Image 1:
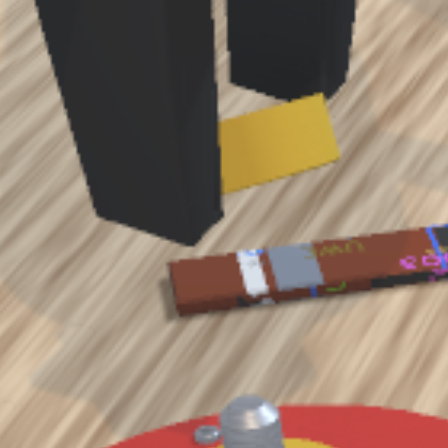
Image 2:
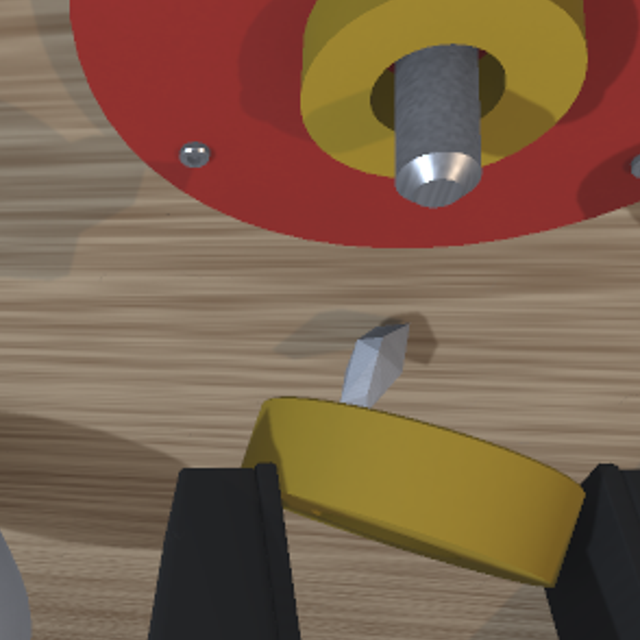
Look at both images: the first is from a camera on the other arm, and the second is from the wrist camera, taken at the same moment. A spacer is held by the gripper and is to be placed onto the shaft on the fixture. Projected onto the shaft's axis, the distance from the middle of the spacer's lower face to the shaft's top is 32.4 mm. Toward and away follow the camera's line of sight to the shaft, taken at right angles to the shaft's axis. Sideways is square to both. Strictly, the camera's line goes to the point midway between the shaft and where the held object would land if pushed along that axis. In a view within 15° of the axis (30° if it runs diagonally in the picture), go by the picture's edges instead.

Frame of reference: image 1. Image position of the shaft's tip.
x=247, y=403
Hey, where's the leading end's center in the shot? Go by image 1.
x=236, y=188
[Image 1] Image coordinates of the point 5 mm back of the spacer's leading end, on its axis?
x=225, y=152
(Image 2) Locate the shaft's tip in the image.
x=437, y=193
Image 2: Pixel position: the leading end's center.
x=414, y=448
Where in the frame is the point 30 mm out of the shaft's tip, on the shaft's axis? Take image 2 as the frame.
x=441, y=436
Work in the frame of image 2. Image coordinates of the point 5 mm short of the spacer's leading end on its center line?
x=398, y=495
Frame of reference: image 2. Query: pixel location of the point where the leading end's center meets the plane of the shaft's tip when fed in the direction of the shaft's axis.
x=413, y=181
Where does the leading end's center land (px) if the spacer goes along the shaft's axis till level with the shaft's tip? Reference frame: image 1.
x=266, y=394
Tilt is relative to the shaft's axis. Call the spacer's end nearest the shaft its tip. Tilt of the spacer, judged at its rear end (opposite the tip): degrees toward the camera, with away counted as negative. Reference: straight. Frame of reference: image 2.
-14°
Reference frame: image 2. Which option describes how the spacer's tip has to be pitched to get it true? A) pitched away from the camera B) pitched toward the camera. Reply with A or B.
A
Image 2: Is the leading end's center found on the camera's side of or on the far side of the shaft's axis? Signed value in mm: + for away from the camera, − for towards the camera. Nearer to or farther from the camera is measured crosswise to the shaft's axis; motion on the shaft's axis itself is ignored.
-2.6
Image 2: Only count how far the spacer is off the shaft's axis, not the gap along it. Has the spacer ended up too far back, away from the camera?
No
